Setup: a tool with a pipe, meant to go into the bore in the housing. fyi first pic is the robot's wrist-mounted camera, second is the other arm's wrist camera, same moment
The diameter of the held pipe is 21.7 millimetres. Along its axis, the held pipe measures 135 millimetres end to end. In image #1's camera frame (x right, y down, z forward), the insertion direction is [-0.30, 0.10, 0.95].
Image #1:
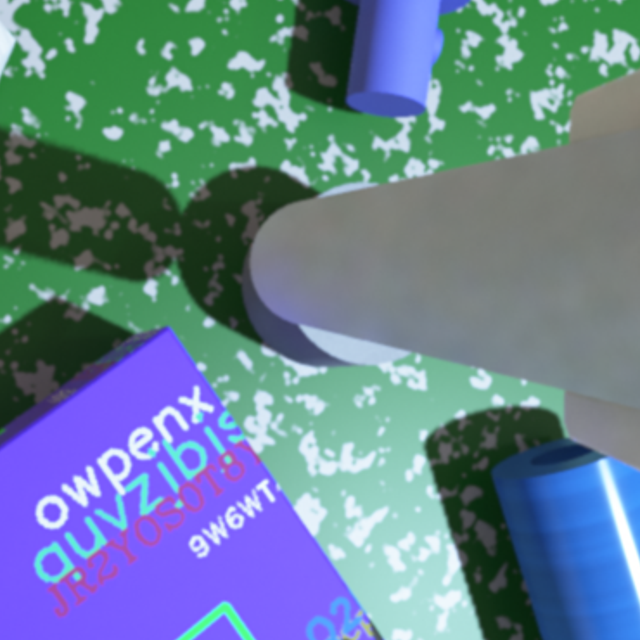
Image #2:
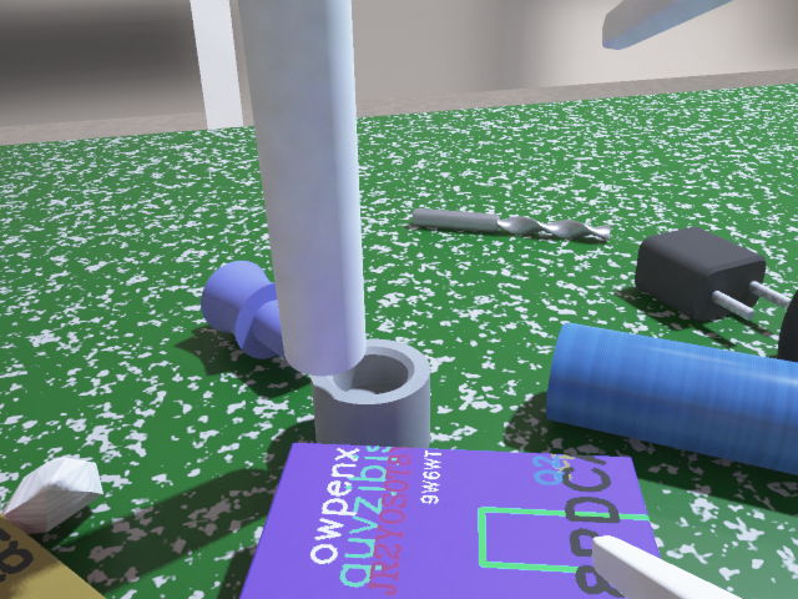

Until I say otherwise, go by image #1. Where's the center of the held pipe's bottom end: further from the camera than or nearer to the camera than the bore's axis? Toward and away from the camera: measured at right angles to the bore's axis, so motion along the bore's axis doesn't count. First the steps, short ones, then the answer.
Image #1: leading end at (311, 263), bore at (368, 273)
Image #2: leading end at (325, 348), bore at (370, 369)
Let g be the gap along the axis, d the offset away from image #1's camera, and s the offset downward in image #1
s ≈ -4.5 mm
In image #1 it looks -9.1 mm out along the axis: 0.4 g + 0.91 d + 0.02 s = -9.1
In image #2 it looks 6.1 mm out along the axis: 0.84 g + 0.48 d - 0.25 s = 6.1
Solving: g = 15.5 mm, d = -16.7 mm
Answer: Nearer

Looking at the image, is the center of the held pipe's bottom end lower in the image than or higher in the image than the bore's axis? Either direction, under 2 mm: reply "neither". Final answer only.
Higher

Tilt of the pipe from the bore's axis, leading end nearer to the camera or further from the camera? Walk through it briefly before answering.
Leading end at (311, 263)
50 mm back along its center line: (401, 264)
If it were straight, that would be at (442, 222)
The difference has a component of 49.0 px nearer to the camera
At about 6.86 px/mm, that's 49.0 / 6.86 = 7.1 mm
Its tail end leans asin(7.1 / 50) = 8° that way, so its leading end points further from the camera
Answer: Further

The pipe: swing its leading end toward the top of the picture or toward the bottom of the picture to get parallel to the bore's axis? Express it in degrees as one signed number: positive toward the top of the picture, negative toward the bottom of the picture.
-4

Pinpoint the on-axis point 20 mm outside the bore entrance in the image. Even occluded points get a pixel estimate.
(413, 261)

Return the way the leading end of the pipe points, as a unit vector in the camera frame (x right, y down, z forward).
[-0.18, -0.02, 0.98]

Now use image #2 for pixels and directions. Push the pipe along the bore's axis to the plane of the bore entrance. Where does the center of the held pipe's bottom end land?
(328, 396)

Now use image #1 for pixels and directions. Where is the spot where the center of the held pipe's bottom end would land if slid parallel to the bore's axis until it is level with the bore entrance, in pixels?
(282, 272)

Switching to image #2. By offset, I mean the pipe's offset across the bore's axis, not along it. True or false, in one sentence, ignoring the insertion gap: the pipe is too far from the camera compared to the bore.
False, it is not too far from the camera.

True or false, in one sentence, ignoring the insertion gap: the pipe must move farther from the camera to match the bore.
True, it must move farther from the camera.

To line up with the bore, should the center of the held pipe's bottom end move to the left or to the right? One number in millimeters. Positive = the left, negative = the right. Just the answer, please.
-12.1

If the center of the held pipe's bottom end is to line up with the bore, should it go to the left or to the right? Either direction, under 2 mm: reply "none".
Right
